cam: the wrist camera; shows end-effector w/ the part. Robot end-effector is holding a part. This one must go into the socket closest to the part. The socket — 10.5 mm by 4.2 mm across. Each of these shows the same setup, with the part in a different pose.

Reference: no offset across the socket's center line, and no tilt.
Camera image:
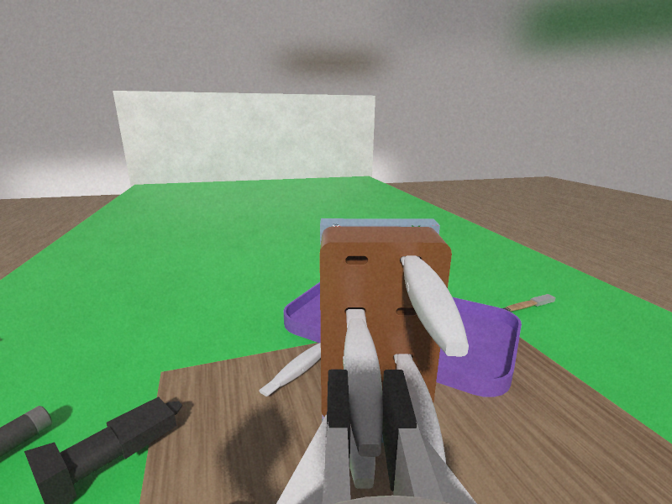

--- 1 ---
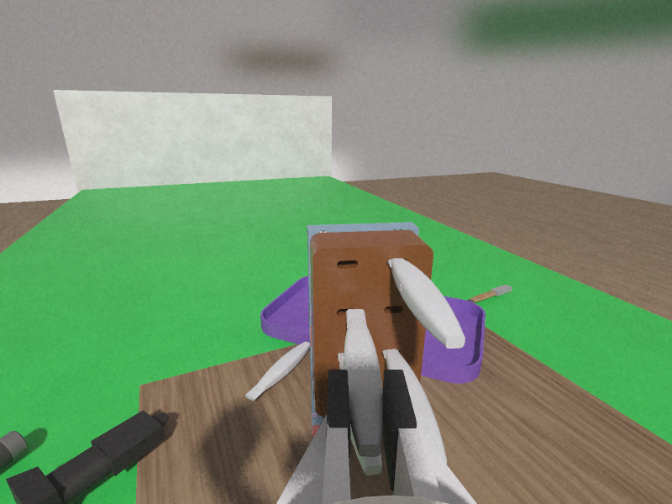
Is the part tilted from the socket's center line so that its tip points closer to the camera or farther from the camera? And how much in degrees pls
farther, 2°
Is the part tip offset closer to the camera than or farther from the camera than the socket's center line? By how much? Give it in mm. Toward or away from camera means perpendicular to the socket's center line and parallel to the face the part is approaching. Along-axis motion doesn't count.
closer, 5.1 mm
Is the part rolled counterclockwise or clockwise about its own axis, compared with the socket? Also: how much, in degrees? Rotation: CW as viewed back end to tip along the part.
0°
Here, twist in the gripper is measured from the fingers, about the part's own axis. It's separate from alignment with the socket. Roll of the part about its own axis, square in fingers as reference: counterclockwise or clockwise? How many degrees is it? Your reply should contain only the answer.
0°
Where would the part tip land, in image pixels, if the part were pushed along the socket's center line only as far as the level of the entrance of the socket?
(352, 302)
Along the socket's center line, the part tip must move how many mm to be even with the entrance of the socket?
10.0 mm

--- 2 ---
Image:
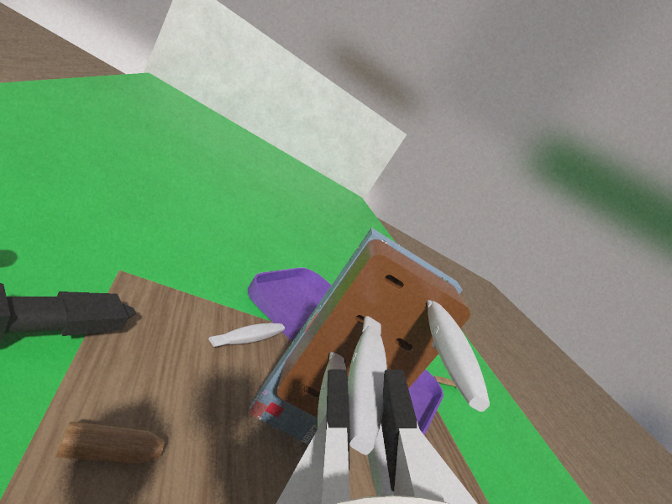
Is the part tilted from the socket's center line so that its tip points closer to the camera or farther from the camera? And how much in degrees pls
farther, 4°
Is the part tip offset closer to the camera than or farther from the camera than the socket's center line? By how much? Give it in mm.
closer, 5.2 mm
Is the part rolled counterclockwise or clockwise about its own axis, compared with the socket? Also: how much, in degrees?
counterclockwise, 2°
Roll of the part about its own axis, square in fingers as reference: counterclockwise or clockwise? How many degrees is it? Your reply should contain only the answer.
clockwise, 30°
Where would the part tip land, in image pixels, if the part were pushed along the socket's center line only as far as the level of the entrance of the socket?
(371, 312)
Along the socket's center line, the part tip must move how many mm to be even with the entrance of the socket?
9.8 mm

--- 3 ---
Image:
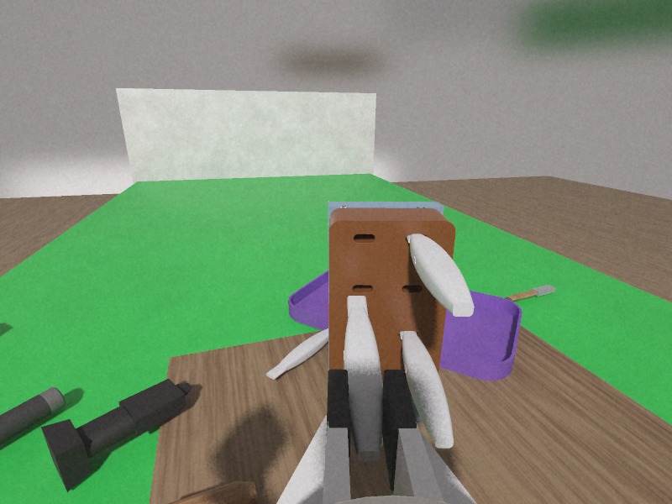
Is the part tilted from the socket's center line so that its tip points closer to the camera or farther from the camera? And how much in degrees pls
closer, 7°
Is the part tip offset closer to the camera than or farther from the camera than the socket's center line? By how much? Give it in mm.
closer, 0.9 mm
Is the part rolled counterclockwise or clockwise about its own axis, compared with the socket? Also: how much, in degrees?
0°
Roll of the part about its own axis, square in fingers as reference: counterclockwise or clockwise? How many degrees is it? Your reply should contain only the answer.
0°
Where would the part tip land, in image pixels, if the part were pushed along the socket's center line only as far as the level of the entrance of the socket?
(355, 288)
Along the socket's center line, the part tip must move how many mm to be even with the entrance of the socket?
10.4 mm

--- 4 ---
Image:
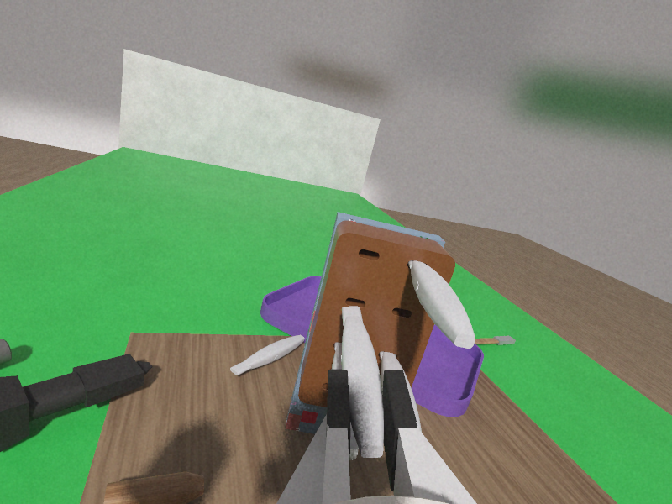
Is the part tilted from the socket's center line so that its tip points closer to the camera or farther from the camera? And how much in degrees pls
closer, 4°
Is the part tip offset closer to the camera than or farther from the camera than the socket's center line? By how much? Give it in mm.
closer, 2.5 mm
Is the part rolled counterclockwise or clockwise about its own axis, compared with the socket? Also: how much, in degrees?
counterclockwise, 13°
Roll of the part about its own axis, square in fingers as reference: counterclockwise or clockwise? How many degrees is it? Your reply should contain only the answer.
0°
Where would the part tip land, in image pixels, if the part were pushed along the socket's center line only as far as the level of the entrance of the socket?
(349, 299)
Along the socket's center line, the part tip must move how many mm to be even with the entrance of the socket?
10.7 mm

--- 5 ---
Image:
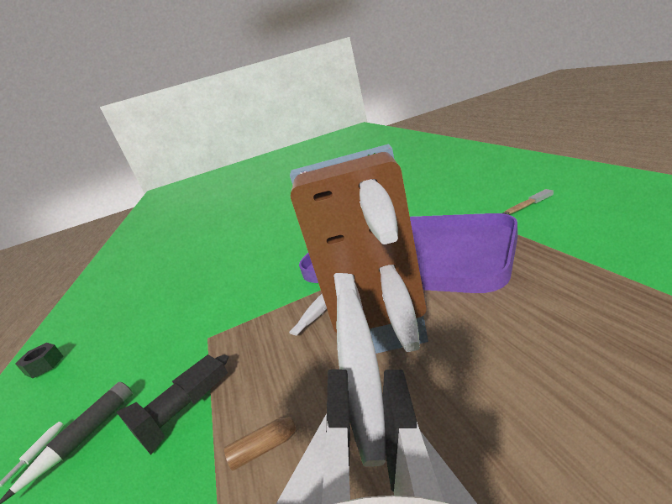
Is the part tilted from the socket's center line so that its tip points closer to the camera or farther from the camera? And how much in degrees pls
closer, 15°
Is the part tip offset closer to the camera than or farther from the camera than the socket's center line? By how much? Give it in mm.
closer, 2.7 mm
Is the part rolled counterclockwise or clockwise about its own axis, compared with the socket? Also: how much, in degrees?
clockwise, 26°
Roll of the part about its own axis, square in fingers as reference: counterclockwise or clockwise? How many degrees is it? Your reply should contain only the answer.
clockwise, 12°
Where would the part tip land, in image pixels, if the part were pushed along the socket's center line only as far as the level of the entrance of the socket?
(339, 235)
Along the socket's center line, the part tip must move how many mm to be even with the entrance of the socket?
46.0 mm

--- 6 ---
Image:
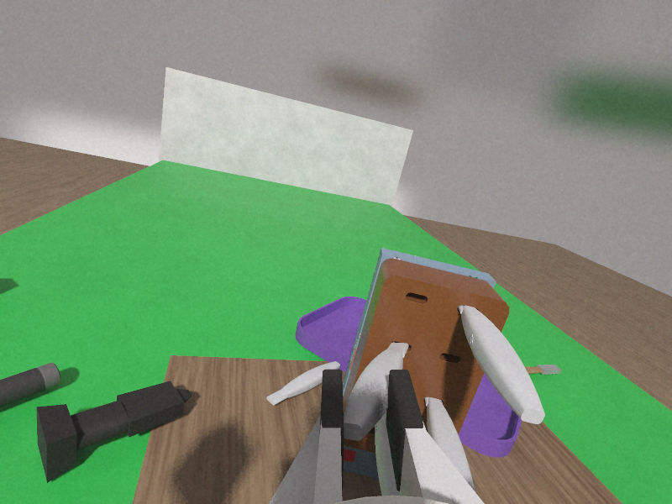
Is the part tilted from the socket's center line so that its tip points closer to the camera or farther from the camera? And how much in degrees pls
farther, 16°
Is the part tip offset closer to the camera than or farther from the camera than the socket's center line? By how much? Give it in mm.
closer, 2.1 mm
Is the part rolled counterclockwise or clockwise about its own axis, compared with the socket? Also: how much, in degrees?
counterclockwise, 19°
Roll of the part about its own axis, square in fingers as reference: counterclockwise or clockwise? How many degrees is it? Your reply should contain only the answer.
counterclockwise, 4°
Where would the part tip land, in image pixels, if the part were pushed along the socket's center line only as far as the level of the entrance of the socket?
(399, 343)
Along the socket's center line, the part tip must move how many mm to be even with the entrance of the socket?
2.0 mm

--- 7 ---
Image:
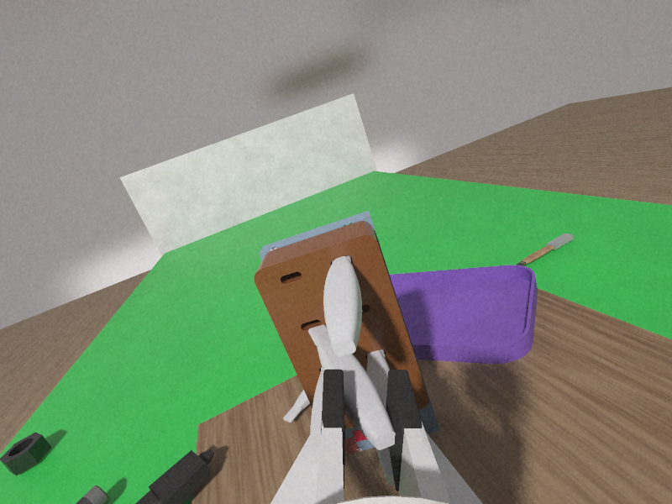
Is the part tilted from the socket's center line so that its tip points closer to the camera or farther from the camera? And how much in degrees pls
farther, 9°
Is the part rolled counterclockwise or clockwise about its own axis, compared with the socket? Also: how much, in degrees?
clockwise, 11°
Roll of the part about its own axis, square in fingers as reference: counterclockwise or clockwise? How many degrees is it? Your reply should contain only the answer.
counterclockwise, 10°
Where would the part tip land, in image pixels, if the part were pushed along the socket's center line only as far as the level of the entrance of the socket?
(317, 326)
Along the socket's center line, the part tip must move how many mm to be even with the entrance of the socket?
2.7 mm
